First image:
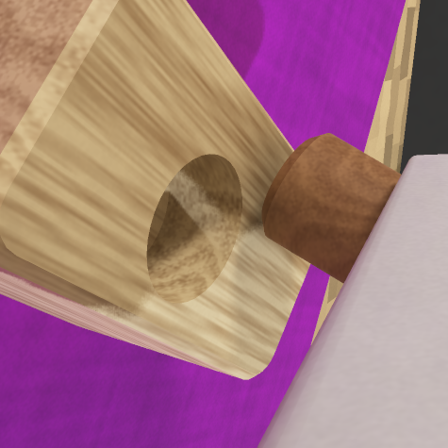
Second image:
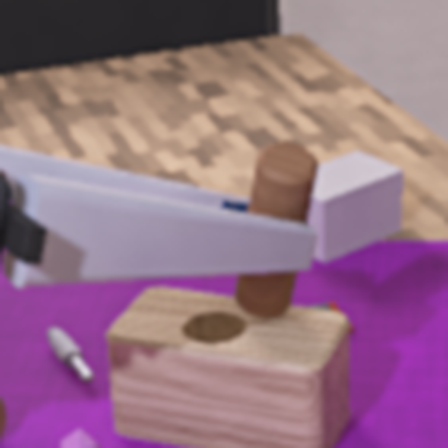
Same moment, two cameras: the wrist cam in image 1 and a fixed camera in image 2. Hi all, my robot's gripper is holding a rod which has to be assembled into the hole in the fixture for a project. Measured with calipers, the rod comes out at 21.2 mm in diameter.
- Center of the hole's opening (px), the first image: (198, 228)

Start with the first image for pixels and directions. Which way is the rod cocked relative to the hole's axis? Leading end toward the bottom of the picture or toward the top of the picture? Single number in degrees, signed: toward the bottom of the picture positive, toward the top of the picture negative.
-16.3

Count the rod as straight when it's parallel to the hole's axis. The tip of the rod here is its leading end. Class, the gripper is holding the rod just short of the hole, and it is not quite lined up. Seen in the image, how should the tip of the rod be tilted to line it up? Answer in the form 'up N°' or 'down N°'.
down 16.3°
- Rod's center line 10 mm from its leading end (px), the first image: (339, 208)

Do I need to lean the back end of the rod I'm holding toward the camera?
Yes.

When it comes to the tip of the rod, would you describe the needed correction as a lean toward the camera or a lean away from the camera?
Away

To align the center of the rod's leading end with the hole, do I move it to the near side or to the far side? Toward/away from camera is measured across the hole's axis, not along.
Near side

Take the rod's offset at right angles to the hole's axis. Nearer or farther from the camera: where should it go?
nearer
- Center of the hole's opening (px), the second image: (214, 327)
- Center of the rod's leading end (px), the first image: (291, 180)
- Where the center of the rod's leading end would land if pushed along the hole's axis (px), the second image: (262, 311)
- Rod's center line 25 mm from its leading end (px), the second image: (271, 251)
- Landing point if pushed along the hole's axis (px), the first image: (269, 174)
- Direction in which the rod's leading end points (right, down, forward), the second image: [-0.15, 0.77, 0.62]
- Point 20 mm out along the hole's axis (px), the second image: (211, 277)
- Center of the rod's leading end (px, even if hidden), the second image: (262, 301)

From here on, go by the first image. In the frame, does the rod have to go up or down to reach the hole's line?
It has to go down in the frame.

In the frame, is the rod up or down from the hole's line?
It's up from the line in the frame.
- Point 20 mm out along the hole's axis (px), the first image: (315, 260)
